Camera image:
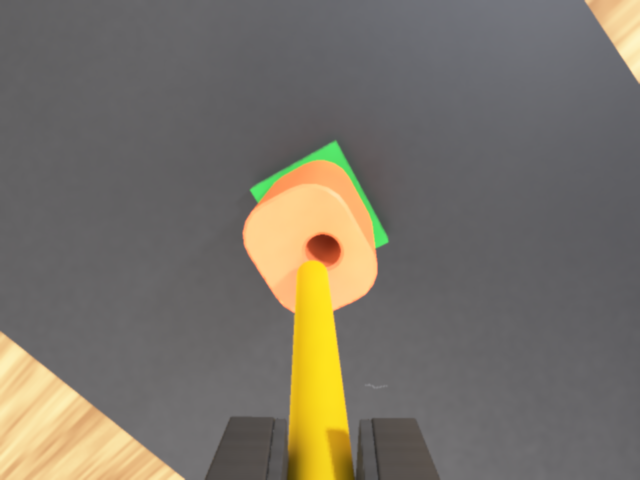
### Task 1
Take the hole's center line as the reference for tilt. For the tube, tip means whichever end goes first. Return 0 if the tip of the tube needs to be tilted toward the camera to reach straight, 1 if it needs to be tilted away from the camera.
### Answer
0
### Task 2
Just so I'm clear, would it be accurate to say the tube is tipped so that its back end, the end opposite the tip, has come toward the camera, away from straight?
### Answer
Yes
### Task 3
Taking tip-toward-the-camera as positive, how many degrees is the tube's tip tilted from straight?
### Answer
-4 degrees
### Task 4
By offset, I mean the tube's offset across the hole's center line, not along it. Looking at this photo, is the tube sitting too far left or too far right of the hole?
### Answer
It's sitting too far left.
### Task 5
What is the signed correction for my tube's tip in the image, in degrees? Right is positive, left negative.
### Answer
6°
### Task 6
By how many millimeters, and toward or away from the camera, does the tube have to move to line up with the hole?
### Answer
7 mm toward the camera.
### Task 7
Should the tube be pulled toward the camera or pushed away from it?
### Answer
pulled
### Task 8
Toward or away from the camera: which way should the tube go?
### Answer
Toward the camera
